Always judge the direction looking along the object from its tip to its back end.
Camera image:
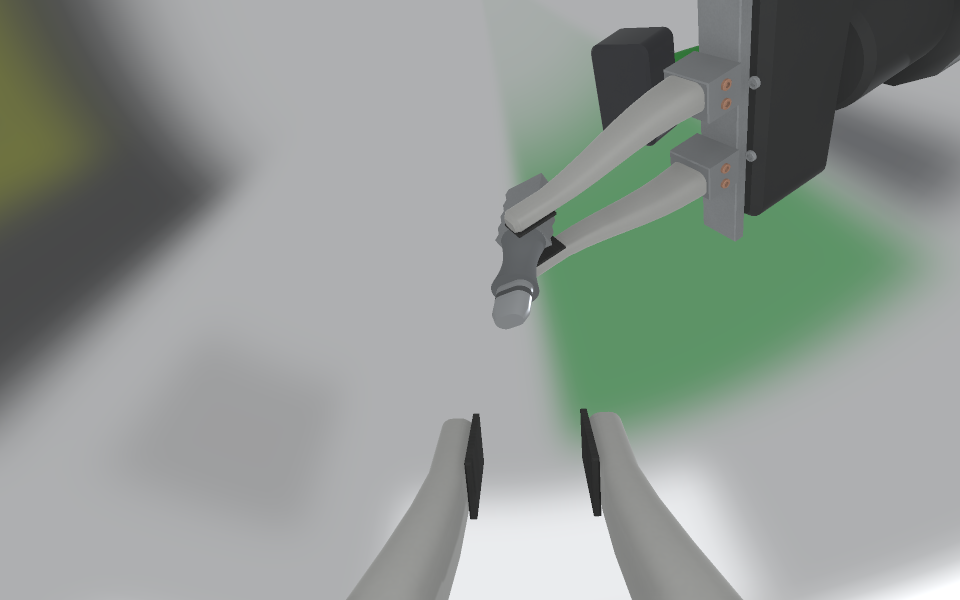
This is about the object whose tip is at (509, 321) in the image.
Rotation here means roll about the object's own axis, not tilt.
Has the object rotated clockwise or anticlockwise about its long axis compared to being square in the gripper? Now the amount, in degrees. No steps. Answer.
20° anticlockwise
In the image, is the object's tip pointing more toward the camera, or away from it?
Toward
